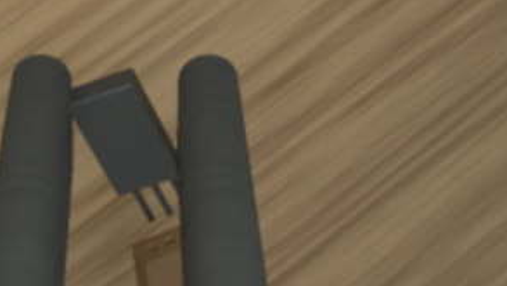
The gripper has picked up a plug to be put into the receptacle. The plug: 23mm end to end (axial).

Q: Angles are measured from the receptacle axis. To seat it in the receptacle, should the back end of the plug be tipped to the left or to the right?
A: right
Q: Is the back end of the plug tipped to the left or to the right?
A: left
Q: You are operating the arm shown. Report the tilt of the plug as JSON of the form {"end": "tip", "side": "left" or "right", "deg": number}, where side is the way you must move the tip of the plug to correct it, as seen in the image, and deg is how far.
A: {"end": "tip", "side": "left", "deg": 16}
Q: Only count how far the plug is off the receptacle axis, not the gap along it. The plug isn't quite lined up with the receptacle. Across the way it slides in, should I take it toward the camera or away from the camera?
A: toward
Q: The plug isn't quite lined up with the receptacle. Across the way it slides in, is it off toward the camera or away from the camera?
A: away
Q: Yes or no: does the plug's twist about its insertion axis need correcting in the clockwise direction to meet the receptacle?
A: No
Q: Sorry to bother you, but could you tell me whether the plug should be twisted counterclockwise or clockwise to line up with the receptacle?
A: Counterclockwise
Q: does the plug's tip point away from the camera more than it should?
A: yes
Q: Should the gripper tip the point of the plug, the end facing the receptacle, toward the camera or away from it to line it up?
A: Toward the camera
